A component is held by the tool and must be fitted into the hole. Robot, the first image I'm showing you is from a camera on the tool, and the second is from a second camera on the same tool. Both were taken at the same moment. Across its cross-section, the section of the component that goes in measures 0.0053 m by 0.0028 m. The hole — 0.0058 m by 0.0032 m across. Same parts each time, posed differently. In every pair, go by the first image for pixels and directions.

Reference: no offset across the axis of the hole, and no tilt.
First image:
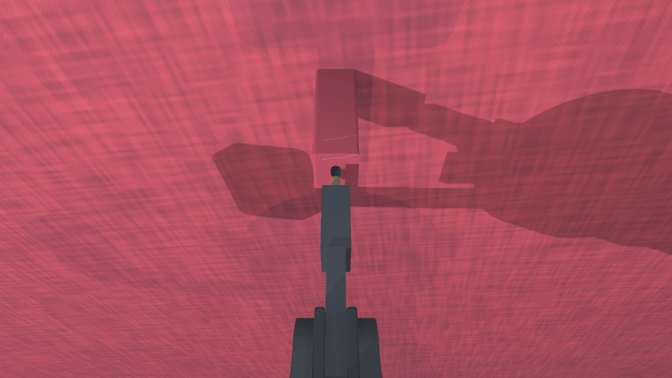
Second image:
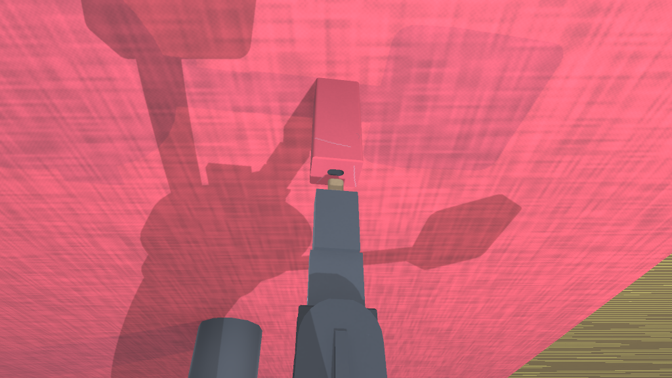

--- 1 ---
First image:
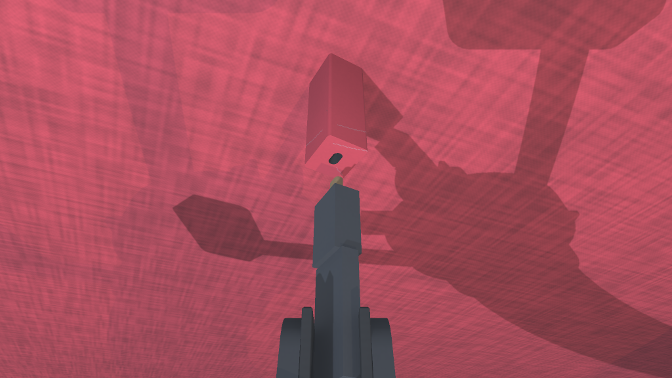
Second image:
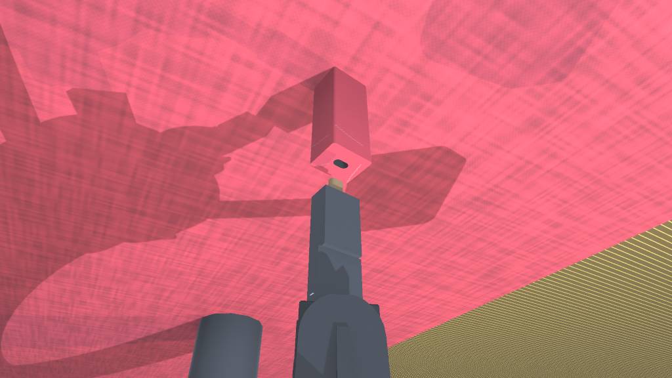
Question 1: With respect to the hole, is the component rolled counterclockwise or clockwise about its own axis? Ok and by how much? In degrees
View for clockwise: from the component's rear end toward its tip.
Counterclockwise, 2 deg
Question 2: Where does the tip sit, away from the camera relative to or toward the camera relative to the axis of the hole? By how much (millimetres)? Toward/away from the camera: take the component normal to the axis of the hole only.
Away, 1.8 mm
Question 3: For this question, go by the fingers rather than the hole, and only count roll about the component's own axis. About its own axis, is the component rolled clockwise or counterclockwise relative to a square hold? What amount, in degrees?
Clockwise, 28 deg
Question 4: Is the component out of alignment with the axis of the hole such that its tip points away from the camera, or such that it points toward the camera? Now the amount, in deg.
0 deg
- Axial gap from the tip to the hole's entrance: 7.8 mm

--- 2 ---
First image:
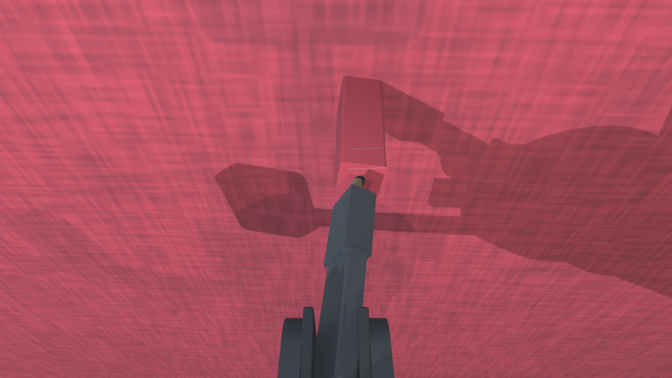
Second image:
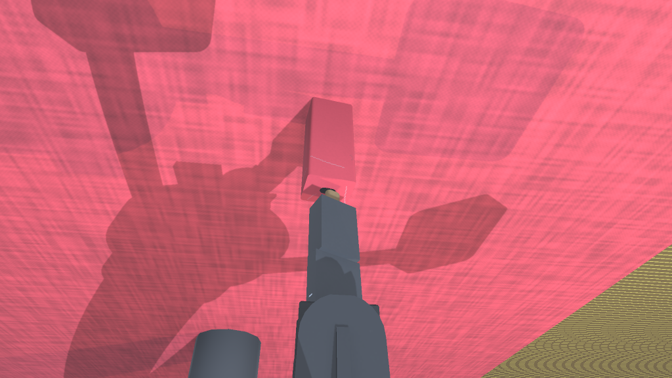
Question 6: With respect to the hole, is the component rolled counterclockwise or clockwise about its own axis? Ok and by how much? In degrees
Clockwise, 17 deg
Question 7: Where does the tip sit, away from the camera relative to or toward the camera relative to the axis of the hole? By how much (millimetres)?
Toward, 1.6 mm
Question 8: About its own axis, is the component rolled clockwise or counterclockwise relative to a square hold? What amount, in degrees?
Clockwise, 25 deg
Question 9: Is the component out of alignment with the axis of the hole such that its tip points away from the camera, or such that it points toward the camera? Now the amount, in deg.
Away, 1 deg
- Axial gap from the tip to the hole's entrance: 1.7 mm
